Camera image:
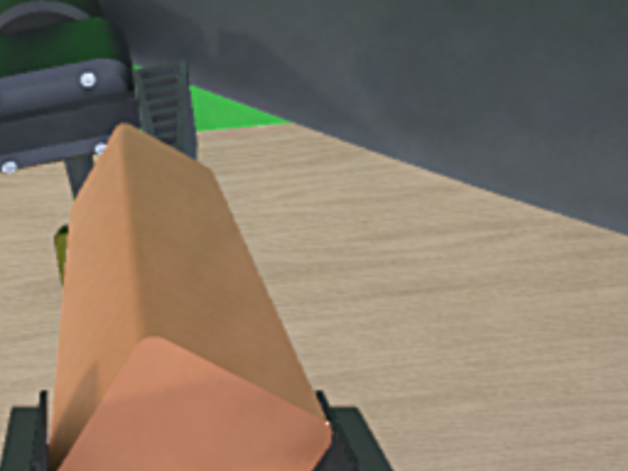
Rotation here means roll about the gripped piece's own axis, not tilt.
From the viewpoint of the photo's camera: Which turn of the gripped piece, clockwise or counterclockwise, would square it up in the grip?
Counterclockwise

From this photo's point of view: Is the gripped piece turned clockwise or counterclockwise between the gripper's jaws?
Clockwise

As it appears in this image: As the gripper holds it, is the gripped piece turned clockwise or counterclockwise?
Clockwise

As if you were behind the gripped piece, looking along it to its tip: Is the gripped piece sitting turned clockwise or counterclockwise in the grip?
Clockwise
